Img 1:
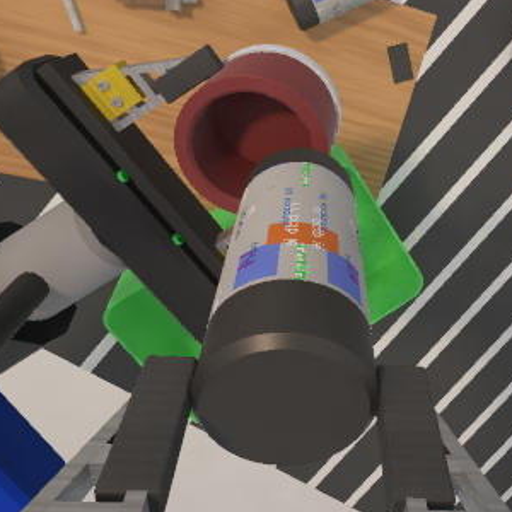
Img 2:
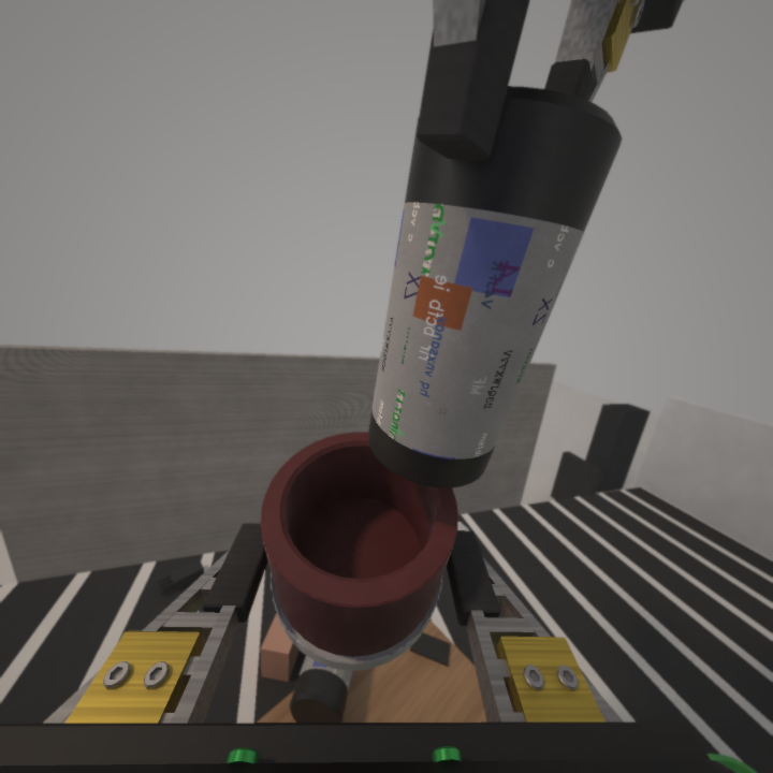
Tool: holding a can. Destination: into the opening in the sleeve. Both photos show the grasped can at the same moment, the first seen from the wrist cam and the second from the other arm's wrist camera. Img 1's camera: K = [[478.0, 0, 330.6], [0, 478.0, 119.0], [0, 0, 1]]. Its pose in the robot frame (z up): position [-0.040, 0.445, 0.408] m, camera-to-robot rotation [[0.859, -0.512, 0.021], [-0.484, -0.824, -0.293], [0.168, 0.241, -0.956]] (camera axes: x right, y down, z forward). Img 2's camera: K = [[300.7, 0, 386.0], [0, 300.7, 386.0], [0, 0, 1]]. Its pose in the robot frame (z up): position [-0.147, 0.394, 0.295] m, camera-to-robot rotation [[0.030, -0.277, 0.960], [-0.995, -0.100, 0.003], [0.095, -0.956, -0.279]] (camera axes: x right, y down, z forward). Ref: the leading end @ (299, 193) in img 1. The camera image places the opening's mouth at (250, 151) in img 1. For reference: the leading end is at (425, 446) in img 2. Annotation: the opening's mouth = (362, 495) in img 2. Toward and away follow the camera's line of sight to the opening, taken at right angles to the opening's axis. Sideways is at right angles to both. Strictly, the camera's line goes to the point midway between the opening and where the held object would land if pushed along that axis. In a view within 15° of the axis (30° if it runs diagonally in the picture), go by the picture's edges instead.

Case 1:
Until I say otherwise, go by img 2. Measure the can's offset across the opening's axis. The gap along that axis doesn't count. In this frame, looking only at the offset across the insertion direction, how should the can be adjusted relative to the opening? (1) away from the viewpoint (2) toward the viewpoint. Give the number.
2
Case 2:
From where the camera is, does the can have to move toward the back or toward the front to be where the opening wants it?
front
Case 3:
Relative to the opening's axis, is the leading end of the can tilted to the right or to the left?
left
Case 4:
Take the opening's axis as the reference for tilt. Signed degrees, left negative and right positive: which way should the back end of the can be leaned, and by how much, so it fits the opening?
-3.5°
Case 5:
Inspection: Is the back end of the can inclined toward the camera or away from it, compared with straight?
The back end is inclined 5.7° away from the camera.
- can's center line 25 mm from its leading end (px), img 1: (296, 236)
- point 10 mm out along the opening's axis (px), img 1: (243, 163)
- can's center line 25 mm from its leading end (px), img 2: (445, 377)
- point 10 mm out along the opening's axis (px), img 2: (364, 474)
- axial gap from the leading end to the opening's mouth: 11.2 mm
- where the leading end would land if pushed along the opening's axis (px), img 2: (420, 470)
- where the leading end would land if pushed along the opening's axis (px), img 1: (304, 177)
